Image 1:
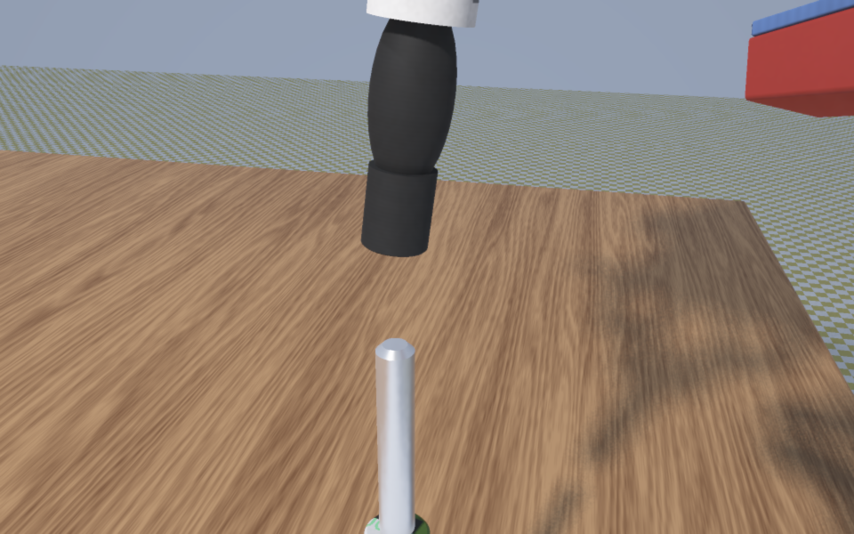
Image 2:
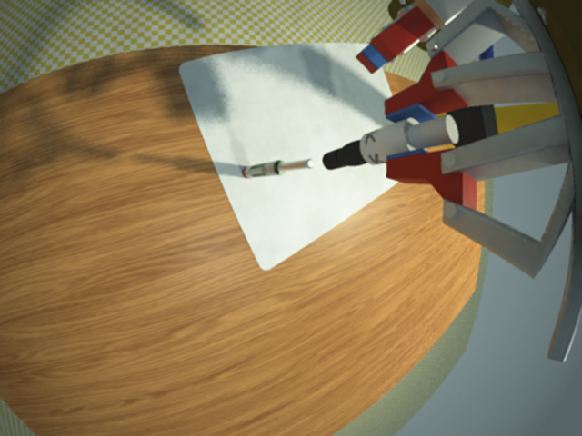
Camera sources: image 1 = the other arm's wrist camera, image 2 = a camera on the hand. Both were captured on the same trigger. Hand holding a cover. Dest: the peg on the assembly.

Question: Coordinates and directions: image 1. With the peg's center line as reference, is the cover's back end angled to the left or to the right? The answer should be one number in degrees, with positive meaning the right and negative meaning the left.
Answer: +7
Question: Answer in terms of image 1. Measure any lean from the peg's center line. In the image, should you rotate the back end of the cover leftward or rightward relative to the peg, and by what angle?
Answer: Leftward, 7°
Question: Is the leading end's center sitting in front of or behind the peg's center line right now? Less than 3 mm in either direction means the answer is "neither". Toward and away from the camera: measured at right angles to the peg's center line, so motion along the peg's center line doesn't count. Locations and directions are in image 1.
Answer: neither
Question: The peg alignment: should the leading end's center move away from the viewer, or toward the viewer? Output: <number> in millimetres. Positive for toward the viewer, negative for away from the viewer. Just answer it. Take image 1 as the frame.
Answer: 0.0
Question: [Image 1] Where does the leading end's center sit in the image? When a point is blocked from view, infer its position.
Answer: (394,245)
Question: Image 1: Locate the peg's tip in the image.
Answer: (395,344)
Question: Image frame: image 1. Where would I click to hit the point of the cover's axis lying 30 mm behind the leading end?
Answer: (416,54)
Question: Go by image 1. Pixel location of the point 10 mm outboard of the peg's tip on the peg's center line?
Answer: (394,291)
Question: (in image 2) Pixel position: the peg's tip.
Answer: (311,163)
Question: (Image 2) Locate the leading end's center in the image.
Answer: (329,161)
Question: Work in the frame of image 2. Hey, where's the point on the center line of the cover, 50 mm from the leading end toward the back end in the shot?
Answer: (396,142)
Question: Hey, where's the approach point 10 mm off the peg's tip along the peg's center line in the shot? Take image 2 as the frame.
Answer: (320,162)
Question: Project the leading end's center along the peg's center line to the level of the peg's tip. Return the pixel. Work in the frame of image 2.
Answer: (311,163)
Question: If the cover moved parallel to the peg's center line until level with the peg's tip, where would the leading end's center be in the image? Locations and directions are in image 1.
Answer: (395,344)
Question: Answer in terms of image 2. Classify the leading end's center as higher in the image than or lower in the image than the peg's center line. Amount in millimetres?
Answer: Higher, 0.1 mm
